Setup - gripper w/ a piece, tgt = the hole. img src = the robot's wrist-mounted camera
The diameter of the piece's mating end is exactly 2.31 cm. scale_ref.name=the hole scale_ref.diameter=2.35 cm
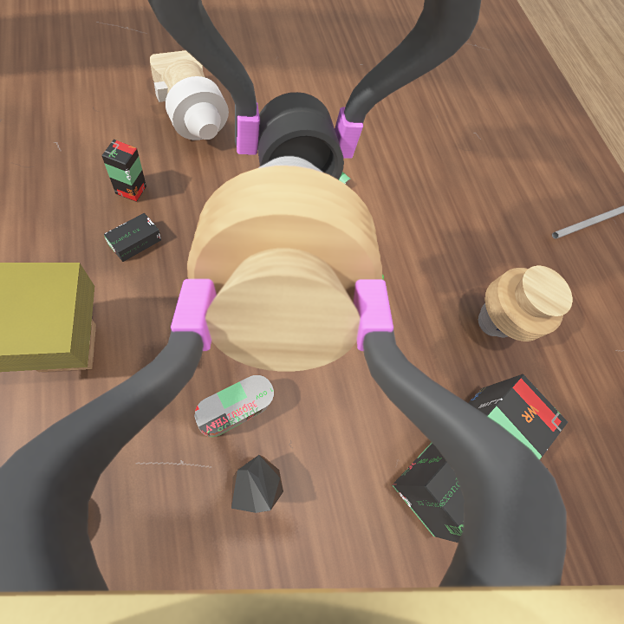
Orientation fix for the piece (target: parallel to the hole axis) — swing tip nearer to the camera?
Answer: yes
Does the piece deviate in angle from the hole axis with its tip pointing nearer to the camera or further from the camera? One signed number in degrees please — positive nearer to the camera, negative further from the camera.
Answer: -8
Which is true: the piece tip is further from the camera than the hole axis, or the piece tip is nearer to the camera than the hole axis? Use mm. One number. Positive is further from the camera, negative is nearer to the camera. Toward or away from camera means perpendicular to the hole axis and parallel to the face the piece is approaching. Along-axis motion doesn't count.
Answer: -2.4
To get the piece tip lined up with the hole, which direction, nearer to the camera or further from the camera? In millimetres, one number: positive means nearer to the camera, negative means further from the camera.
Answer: -2.4
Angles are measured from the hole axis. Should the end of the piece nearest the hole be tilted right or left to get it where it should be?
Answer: left
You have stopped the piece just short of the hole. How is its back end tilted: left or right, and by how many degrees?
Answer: Left, 7°
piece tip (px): (290, 187)
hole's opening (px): (302, 169)
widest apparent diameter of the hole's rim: 66 px
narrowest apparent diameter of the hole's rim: 55 px
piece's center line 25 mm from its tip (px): (288, 235)
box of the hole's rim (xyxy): [269, 138, 335, 195]
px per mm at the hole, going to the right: 2.8
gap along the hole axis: 10.8 mm
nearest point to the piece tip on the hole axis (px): (307, 189)
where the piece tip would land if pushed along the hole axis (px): (286, 166)
